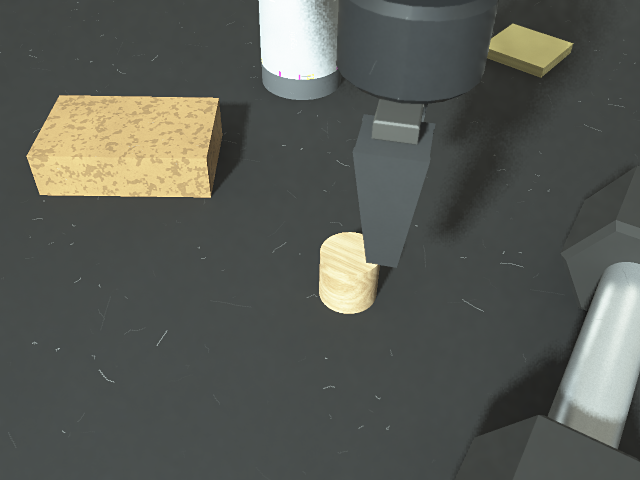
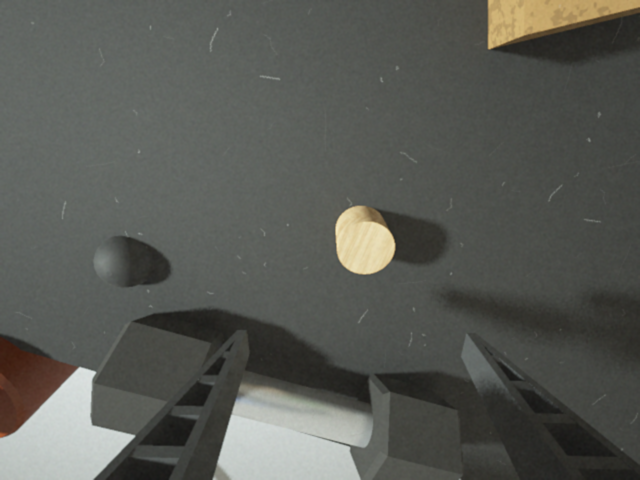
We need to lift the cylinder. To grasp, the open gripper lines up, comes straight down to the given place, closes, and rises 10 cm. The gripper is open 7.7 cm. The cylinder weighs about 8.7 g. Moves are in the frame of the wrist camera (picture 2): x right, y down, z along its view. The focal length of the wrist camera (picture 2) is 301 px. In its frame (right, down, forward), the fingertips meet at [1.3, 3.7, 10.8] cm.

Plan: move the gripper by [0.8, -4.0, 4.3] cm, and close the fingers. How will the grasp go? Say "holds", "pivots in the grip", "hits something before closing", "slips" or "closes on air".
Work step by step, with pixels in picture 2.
Open fingertips: [283, 233] and [438, 234]
Their height above the table: 1.5 cm
Way in: clear.
The fingers overlap it by 1.0 cm from their tips.
Width at the pads: 2.6 cm
Once gripped, the pads press on it head-on.
Weight: about 8.7 g
Center of mass: [362, 238], 0.3 cm horizontally from the middle of where it's gripped
The pads can hold that.
Answer: holds
